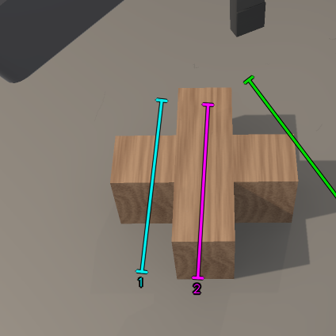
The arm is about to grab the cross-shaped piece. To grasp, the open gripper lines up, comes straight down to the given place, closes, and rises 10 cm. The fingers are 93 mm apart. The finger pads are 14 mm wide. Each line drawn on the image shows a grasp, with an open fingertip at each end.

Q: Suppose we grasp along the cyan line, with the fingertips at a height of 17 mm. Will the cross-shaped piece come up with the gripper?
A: Yes.
